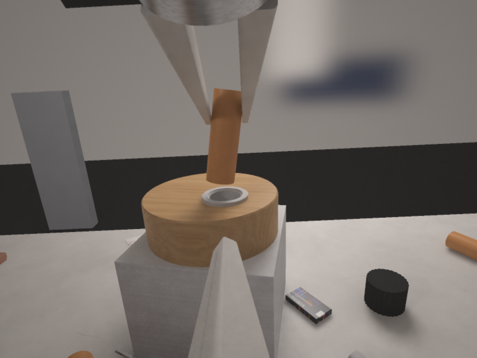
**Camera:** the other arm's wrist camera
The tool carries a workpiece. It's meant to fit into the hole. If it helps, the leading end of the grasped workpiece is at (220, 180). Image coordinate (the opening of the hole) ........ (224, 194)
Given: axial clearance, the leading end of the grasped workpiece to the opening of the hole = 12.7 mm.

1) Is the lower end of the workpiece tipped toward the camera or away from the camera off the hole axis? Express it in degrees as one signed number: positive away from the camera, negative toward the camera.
-3
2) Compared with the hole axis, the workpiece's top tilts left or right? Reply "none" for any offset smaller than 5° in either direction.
Right
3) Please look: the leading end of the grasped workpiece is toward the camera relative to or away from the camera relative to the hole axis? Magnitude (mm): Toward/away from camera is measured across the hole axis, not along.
Unclear from this view: somewhere between 8 mm toward and 3 mm away. A closer look or another angle would help.
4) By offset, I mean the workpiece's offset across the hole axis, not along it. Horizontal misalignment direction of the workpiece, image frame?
left
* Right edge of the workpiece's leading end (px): (234, 181)
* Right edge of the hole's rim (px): (240, 193)
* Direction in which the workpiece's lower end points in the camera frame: [-0.11, 0.96, 0.26]
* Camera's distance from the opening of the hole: 26.2 cm
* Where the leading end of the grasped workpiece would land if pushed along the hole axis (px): (221, 194)
